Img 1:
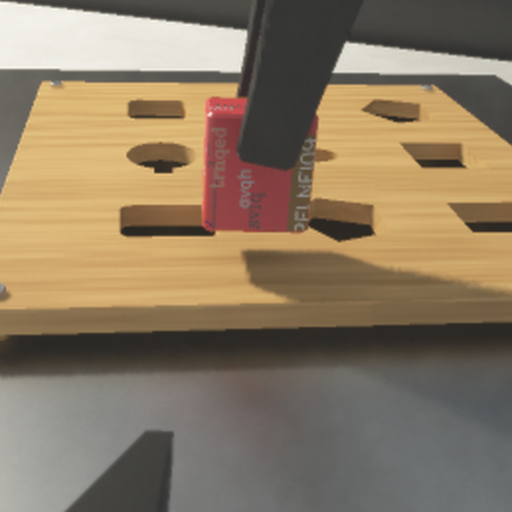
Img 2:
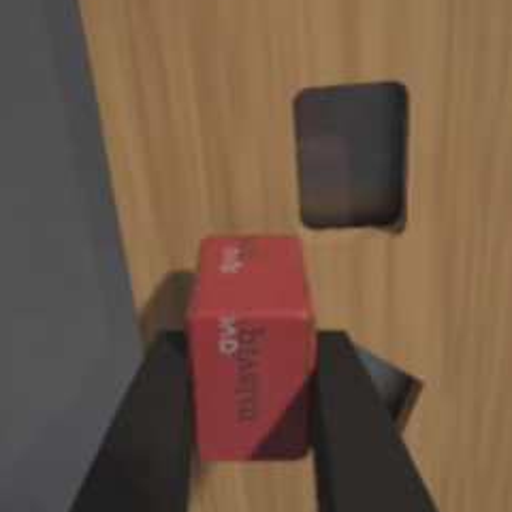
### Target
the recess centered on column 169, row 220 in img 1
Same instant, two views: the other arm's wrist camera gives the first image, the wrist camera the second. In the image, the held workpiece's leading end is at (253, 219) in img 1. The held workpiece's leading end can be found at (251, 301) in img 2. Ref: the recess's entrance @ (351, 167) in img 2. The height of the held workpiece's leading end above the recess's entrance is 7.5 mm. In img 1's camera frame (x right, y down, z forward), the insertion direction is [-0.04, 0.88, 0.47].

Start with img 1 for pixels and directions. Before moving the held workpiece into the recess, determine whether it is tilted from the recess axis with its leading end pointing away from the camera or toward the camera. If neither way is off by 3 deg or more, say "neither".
toward
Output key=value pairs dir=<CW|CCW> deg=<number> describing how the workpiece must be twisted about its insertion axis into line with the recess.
dir=CCW deg=4
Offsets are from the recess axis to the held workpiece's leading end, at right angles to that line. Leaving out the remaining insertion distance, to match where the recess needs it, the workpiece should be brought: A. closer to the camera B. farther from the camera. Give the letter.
B
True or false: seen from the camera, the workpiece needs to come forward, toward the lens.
False
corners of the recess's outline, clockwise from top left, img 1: (119, 205), (214, 204), (222, 235), (119, 237)
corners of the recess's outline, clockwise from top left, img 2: (290, 88), (410, 78), (406, 238), (299, 244)
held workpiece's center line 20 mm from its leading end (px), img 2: (251, 378)
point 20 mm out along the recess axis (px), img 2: (360, 218)
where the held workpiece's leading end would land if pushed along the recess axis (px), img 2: (254, 279)
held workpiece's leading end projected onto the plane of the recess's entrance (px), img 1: (250, 251)
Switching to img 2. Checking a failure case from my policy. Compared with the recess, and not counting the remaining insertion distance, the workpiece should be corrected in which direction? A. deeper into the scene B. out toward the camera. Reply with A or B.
B
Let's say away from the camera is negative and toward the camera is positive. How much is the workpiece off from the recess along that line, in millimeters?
-17 mm
